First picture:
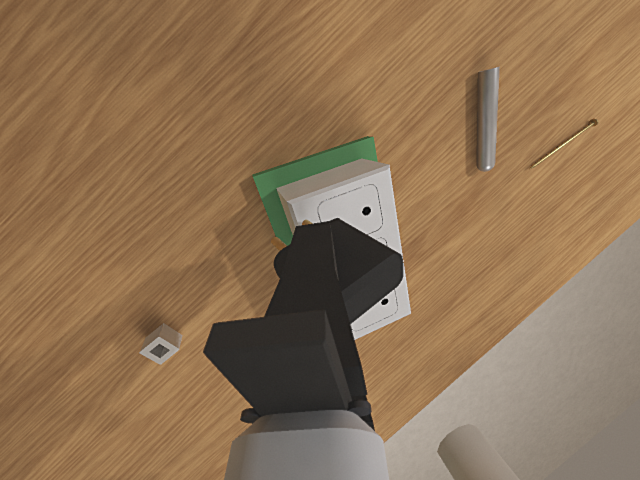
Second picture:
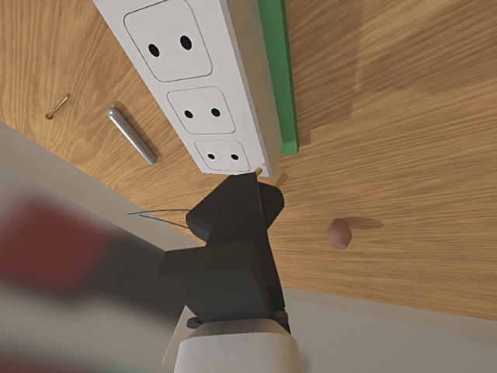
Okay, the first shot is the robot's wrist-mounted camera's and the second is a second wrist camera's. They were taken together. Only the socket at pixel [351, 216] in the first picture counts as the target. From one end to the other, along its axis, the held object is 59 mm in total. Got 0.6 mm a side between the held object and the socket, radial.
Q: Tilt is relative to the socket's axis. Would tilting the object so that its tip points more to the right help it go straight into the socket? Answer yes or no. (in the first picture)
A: yes
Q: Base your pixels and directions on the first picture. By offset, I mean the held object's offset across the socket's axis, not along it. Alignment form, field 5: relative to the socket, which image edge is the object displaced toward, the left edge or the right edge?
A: Left edge
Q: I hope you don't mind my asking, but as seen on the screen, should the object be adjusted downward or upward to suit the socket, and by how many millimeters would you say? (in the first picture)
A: Upward, 2.8 mm
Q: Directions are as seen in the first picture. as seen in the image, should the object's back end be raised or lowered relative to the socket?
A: it should be raised.
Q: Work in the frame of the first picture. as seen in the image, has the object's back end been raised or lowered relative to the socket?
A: it's been lowered.
